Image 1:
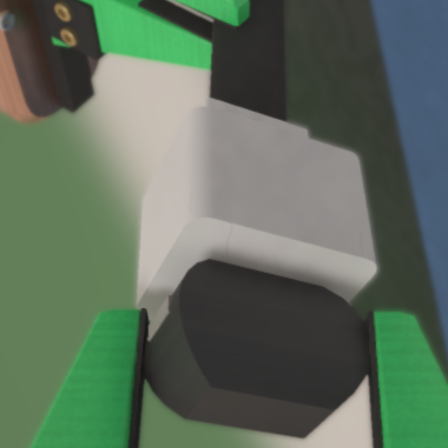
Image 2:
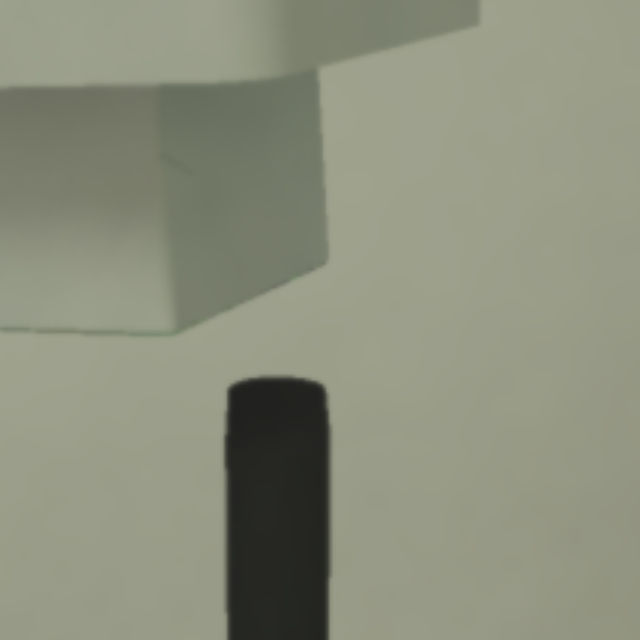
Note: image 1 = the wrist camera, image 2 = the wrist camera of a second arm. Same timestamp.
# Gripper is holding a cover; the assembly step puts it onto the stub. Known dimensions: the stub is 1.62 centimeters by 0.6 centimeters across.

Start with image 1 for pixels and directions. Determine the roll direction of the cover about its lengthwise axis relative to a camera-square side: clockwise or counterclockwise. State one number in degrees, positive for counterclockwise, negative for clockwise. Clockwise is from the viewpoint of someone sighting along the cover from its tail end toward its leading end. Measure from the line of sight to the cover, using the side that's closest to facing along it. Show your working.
Across its leading end, its midline runs from x=194, y=116 to x=296, y=147
Square to the camera, that would run from x=190, y=134 to x=302, y=129
So it's rolled about 26° clockwise
Answer: -26
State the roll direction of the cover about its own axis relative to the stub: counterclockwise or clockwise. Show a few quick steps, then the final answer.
Across its leading end, its midline runs from x=194, y=116 to x=296, y=147
Matched to the stub, that would run from x=190, y=133 to x=302, y=131
So it's rolled about 24° clockwise
Answer: Clockwise
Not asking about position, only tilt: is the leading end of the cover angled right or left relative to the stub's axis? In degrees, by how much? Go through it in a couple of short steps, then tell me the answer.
Leading end at x=246, y=132
50 mm back along its center line: x=257, y=356
If it were straight, that would be at x=242, y=366
The difference has a component of 14.9 px right
At about 6.41 px/mm, that's 14.9 / 6.41 = 2.3 mm
Its tail end leans asin(2.3 / 50) = 3° that way, so its leading end points left
Answer: Left, 3°
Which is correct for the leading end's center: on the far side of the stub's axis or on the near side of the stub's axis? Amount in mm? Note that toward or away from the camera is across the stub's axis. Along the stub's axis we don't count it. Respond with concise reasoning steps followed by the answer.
Image 1: leading end at x=246, y=132, stub at x=247, y=127
Image 2: leading end at x=171, y=295, stub at x=277, y=413
Let g be the gap along the axis, d the offset away from image 1's camera, and s the offset to the right in image 1
s ≈ -0.1 mm
In image 1 it looks 1.0 mm out along the axis: 0.73 g + 0.68 d = 1.0
In image 2 it looks -6.0 mm across the axis (right is positive): 1.0 d + 0.01 s = -6.0
Solving: g = 7.0 mm, d = -6.0 mm
Answer: Near side, 6.0 mm
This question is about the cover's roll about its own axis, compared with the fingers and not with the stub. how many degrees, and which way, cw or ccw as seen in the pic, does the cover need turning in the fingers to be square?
24° ccw
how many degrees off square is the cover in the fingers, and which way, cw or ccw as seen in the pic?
24° cw
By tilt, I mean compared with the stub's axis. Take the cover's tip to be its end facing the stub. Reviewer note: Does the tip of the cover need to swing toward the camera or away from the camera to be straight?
The tip needs to swing 4° toward the camera.
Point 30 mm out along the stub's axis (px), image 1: x=245, y=248
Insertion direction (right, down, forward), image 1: [-0.01, -0.82, 0.57]
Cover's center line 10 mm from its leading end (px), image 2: x=156, y=115
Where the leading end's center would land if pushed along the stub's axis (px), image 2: x=173, y=413
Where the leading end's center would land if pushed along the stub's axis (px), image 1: x=247, y=106
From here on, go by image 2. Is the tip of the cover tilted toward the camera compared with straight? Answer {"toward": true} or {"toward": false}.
{"toward": true}
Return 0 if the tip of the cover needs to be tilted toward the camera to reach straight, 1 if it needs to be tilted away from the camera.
1
